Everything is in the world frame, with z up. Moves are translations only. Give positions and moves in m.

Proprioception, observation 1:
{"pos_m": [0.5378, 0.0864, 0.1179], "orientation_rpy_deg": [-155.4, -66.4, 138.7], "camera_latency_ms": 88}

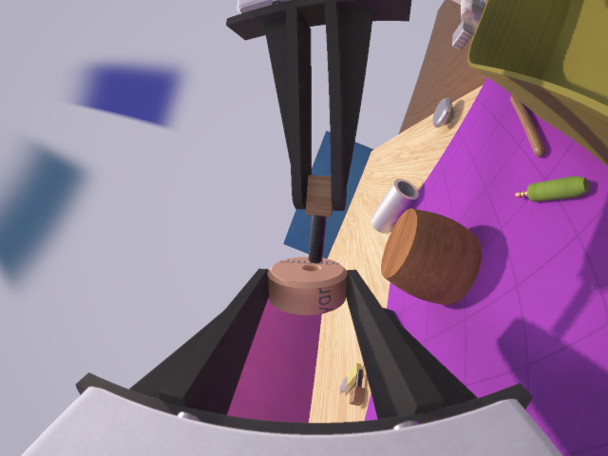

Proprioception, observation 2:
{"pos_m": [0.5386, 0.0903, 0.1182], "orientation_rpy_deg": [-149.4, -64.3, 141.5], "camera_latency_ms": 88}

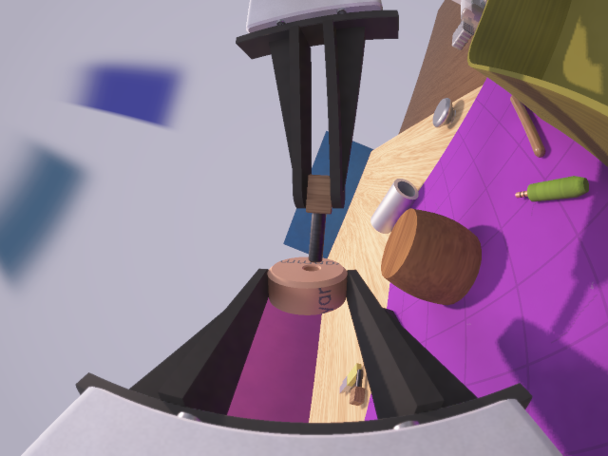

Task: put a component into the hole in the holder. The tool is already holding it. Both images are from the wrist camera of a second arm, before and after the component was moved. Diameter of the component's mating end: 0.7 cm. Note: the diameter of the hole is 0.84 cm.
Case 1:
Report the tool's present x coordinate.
0.5386

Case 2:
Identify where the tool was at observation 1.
[0.5378, 0.0864, 0.1179]

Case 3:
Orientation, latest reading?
[-149.4, -64.3, 141.5]
